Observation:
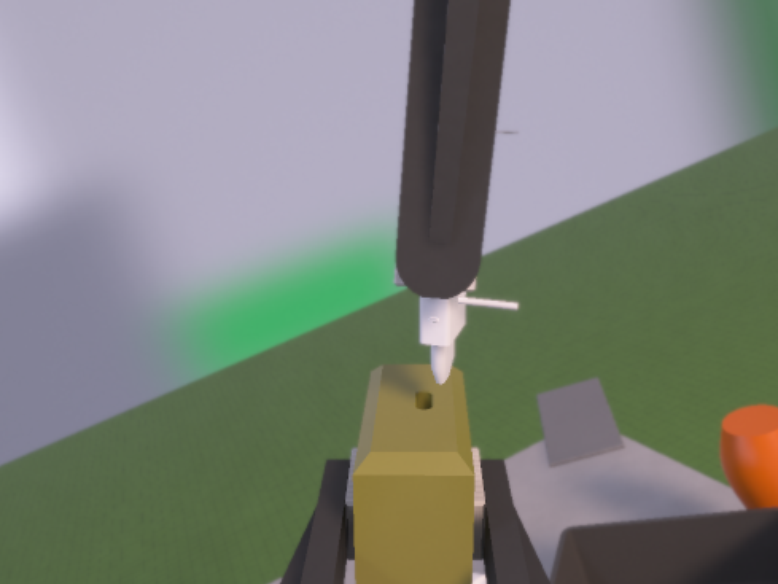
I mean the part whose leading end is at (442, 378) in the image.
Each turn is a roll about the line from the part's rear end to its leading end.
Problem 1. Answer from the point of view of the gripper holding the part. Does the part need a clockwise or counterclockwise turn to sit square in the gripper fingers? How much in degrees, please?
17° counterclockwise
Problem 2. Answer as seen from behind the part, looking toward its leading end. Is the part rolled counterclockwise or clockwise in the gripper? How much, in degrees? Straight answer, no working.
17° clockwise
